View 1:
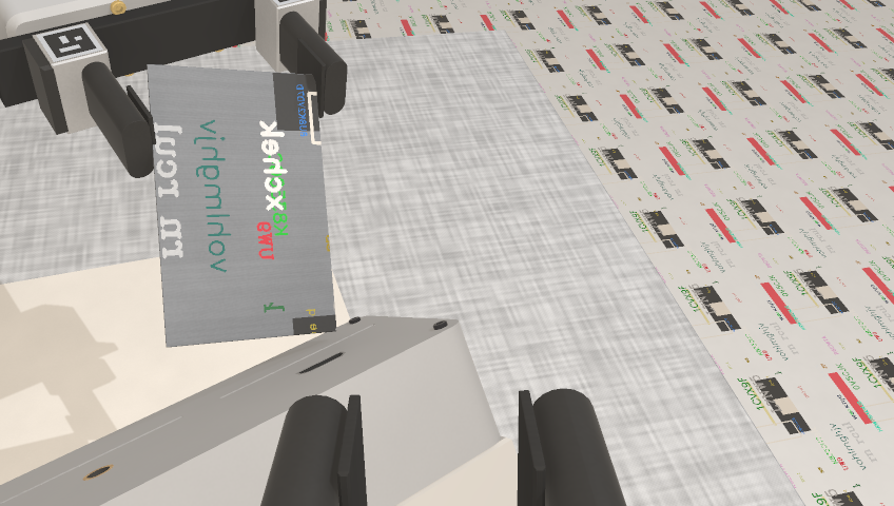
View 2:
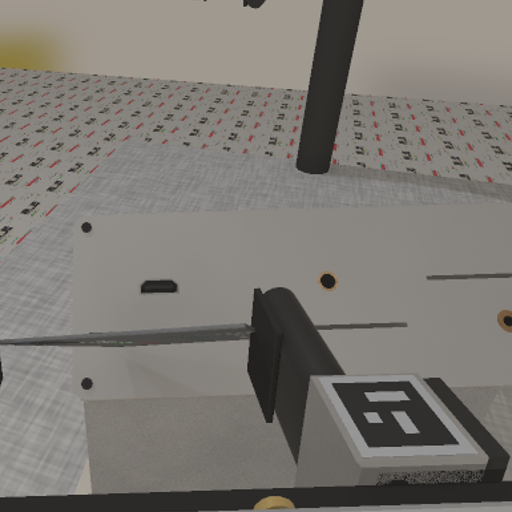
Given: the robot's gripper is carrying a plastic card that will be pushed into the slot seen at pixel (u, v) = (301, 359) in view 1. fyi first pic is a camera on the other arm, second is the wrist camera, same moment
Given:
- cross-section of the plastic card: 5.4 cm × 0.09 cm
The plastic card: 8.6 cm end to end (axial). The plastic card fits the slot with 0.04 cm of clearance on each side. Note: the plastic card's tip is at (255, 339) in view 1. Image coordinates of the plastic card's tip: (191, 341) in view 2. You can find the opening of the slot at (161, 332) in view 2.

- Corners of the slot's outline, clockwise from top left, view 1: (221, 397), (371, 324), (374, 325), (222, 397)
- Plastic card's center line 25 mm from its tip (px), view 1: (249, 259)
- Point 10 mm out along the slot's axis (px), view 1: (289, 330)
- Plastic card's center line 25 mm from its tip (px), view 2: (175, 340)
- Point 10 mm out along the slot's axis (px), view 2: (163, 329)
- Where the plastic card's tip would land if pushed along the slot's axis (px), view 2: (188, 344)
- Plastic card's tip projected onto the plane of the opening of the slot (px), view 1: (268, 371)

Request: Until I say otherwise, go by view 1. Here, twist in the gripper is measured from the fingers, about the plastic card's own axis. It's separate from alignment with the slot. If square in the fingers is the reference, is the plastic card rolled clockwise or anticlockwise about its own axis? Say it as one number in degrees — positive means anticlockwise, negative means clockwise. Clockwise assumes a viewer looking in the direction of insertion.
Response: +1

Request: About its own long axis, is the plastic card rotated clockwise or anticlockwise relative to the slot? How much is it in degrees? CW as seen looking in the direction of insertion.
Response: 0°

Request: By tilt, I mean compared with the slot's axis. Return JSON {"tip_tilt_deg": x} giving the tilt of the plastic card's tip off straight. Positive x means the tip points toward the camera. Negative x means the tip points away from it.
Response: {"tip_tilt_deg": 10}

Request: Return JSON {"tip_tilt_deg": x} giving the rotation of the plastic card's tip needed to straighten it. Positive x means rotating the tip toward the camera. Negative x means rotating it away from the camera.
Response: {"tip_tilt_deg": -10}

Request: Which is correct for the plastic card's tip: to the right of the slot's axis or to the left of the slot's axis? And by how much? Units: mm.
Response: 10.6 mm left

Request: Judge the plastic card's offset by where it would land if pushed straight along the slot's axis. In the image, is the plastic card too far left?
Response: Yes

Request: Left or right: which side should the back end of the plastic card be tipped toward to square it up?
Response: Left

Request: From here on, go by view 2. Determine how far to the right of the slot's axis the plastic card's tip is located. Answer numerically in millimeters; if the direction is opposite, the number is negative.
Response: +9.8

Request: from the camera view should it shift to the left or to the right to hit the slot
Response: to the left

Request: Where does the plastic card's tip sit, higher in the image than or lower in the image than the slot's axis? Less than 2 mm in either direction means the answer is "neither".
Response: Lower

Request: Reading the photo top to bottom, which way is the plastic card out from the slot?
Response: Toward the bottom
